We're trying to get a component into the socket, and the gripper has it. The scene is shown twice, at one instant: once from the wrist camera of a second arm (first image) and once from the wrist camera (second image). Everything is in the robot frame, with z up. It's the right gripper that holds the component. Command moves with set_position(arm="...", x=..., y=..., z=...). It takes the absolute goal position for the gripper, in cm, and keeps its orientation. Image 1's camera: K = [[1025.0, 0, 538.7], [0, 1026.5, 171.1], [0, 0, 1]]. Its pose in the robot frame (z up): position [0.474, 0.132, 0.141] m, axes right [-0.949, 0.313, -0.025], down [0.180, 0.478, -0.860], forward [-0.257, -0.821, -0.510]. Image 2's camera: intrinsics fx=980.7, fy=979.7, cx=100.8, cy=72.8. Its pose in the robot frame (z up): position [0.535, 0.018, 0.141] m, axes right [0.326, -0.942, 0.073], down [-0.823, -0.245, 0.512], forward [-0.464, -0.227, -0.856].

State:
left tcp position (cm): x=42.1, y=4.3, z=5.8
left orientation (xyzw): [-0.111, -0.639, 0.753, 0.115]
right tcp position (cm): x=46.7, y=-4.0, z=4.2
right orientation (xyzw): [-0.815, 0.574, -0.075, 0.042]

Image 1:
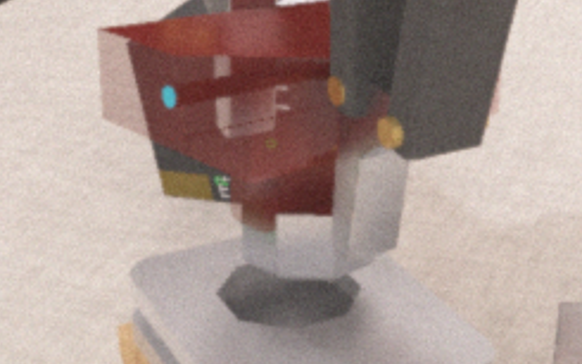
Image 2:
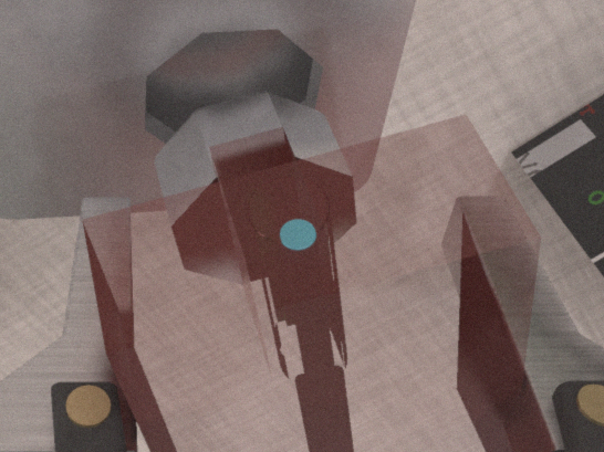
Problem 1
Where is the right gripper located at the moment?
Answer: x=46.7, y=-4.0, z=4.2

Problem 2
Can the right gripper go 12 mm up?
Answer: set_position(arm="right", x=46.7, y=-4.0, z=5.4)
